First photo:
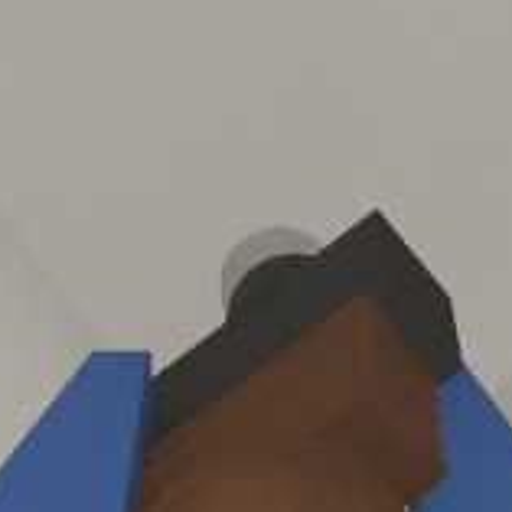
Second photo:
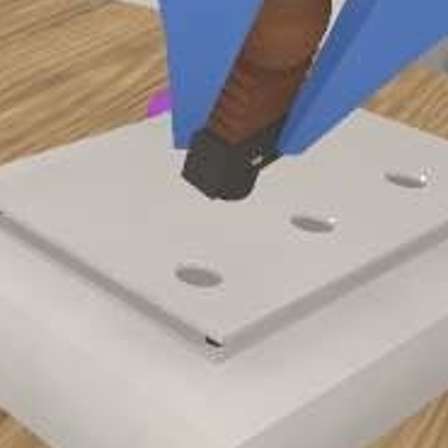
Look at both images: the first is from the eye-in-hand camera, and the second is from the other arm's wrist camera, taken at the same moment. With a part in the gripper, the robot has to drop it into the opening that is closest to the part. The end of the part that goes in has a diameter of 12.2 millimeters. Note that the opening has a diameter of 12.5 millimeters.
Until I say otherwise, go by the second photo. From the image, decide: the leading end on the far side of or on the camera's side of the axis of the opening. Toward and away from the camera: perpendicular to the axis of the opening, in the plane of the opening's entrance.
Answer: camera's side

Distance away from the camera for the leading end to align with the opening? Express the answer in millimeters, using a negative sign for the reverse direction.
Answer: 0.8

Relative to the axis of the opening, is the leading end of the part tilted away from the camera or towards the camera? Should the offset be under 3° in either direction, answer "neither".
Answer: away

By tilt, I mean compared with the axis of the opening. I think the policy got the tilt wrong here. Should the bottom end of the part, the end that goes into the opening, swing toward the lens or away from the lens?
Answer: toward

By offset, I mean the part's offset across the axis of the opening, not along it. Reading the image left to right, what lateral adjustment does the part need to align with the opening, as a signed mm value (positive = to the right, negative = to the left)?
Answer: -2.3 mm

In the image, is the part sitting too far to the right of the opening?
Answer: Yes
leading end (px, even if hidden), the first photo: [296, 315]
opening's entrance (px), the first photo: [279, 287]
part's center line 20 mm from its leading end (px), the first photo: [289, 409]
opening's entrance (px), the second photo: [198, 274]
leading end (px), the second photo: [227, 184]
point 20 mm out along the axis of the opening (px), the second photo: [213, 205]
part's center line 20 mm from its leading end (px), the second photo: [248, 120]
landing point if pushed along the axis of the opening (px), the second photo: [207, 277]
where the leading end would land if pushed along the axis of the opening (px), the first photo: [298, 301]
